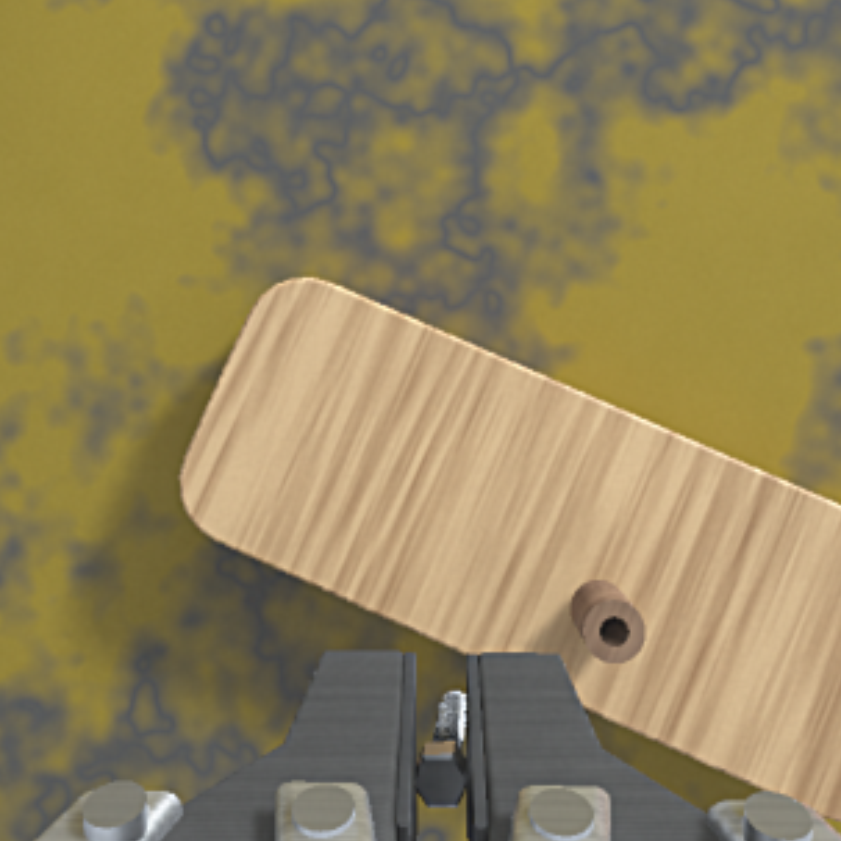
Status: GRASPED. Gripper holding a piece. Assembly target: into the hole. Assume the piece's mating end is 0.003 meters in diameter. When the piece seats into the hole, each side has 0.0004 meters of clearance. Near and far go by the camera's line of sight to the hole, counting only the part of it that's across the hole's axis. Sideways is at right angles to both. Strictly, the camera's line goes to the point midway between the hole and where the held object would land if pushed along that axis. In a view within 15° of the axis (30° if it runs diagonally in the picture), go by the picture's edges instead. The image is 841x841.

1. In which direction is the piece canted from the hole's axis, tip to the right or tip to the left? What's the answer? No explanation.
Right
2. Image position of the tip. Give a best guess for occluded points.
(454,704)
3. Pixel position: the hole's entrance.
(614,631)
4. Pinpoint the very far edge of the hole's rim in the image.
(619,646)
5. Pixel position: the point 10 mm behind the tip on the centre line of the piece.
(447,744)
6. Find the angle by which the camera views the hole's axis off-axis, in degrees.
18
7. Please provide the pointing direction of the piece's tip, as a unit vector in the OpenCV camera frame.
[0.13, 0.04, 0.99]
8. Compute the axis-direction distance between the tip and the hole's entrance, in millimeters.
19.9
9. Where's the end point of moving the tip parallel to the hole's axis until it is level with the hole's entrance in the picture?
(450,650)
